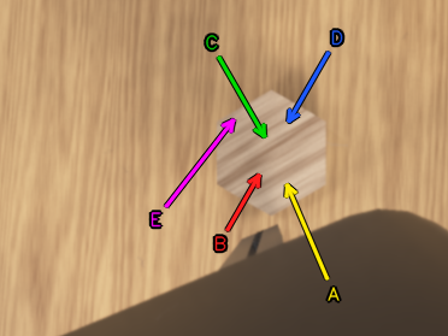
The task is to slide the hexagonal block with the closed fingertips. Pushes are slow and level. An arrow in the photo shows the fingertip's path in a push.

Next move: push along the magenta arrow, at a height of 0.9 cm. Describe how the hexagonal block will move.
It slides, and turns clockwise by about 25° (seen from above).

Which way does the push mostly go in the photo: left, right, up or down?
up

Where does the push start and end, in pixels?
From (166, 205) to (233, 120)
